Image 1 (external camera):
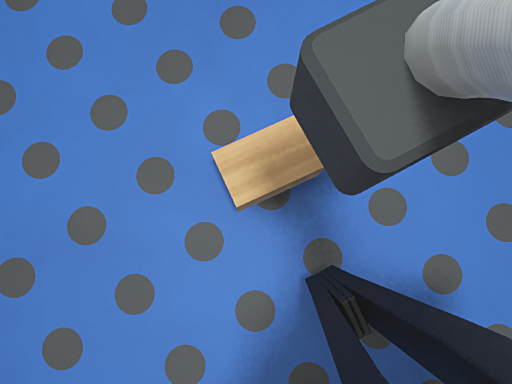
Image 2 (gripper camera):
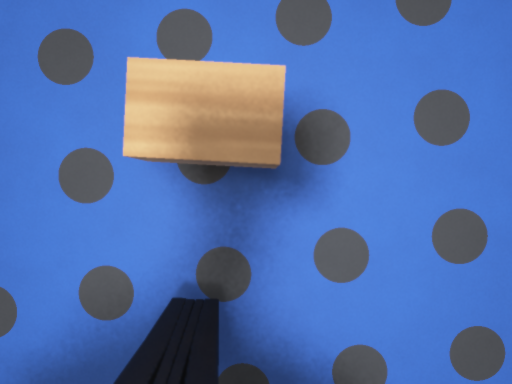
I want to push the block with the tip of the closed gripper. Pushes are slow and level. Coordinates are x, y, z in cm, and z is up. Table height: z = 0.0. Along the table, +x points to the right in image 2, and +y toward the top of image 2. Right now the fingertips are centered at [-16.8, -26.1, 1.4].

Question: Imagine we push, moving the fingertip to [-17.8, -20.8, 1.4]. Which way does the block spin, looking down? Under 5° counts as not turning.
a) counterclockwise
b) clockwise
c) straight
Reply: b

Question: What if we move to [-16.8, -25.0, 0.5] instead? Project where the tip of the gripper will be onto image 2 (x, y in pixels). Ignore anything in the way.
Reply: [200, 276]

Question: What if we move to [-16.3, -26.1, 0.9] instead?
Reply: [216, 313]
